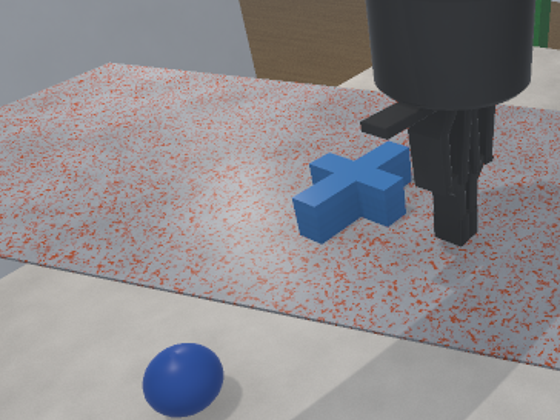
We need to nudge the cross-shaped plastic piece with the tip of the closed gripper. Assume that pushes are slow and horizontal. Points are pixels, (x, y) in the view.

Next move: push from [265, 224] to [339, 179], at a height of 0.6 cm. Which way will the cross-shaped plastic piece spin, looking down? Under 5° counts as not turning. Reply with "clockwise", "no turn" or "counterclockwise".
clockwise

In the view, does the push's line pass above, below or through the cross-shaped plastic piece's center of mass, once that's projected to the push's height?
Above it
